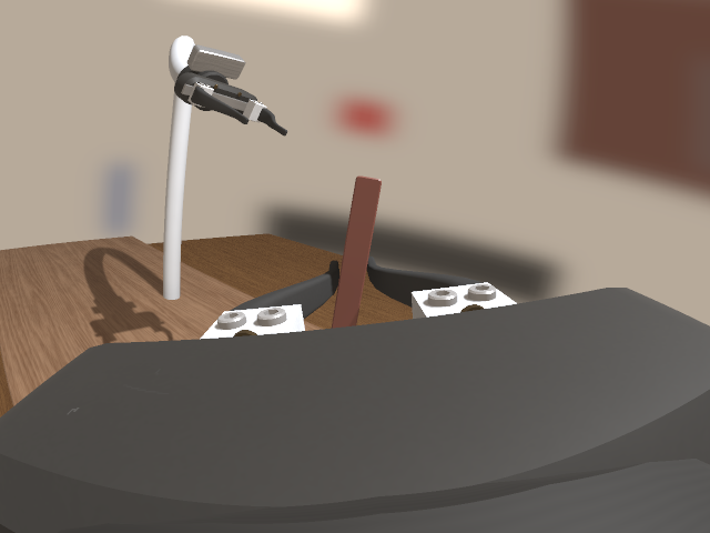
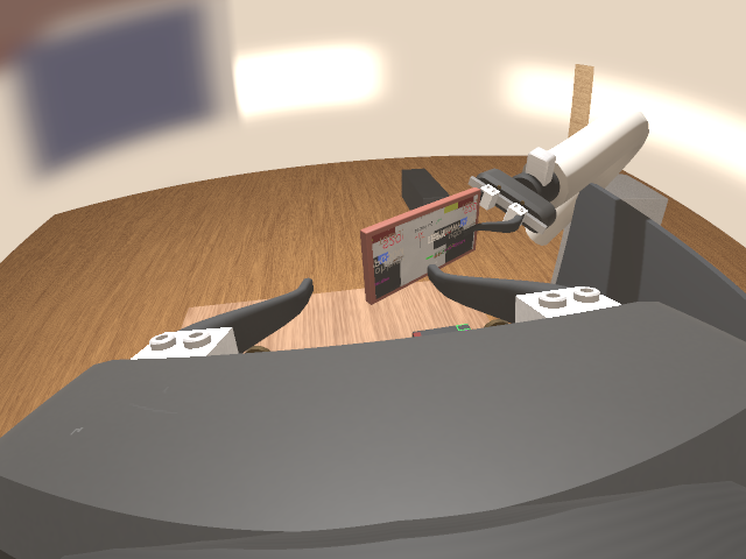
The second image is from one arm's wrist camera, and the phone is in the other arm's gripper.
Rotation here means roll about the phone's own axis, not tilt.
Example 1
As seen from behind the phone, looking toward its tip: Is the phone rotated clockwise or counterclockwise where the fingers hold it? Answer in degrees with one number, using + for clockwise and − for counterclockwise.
+16
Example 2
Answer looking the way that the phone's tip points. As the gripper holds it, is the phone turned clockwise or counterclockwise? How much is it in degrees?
Clockwise, 16 degrees
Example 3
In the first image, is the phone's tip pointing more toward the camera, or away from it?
Away
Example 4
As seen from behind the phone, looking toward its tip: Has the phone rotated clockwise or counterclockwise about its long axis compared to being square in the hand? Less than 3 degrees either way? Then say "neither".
Clockwise
